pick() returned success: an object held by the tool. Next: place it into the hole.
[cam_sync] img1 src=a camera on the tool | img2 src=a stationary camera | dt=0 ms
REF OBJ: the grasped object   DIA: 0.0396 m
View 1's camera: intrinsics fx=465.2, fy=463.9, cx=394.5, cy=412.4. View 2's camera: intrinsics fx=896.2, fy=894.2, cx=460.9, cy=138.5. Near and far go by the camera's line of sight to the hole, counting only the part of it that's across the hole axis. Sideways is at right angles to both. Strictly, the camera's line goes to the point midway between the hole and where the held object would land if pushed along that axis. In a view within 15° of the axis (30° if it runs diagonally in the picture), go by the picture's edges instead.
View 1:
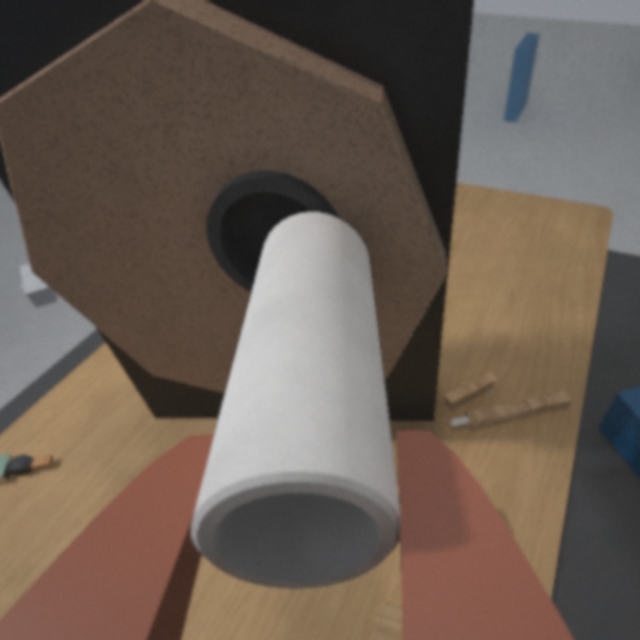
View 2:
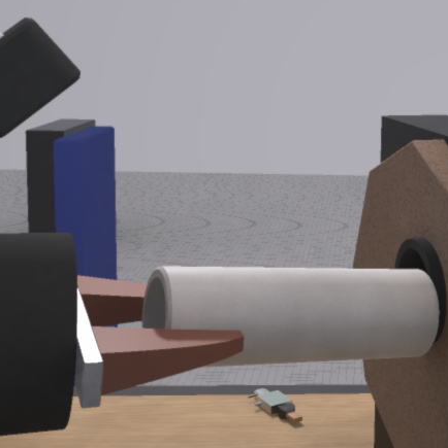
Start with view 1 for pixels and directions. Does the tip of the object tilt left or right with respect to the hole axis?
left
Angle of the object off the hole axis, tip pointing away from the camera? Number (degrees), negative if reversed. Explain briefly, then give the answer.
Tip at (316, 266)
50 mm back along its center line: (312, 341)
If it were straight, that would be at (296, 359)
The difference has a component of 19.4 px towards the camera
At about 2.36 px/mm, that's 19.4 / 2.36 = 8.2 mm
Its tail end leans asin(8.2 / 50) = 9° that way, so its tip points away from the camera
=> 9
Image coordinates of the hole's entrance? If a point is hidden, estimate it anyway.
(276, 247)
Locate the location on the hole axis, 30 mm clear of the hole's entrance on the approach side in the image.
(260, 296)
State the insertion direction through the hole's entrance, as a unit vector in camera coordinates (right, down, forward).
[0.02, -0.77, 0.63]
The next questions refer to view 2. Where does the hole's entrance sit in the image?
(413, 291)
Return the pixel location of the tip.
(416, 312)
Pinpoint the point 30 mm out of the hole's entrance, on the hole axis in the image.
(353, 298)
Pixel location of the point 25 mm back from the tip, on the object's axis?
(367, 313)
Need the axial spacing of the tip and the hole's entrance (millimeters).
4.6
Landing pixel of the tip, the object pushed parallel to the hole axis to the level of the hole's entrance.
(425, 311)
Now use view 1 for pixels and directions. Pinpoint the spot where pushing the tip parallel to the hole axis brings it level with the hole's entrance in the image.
(318, 259)
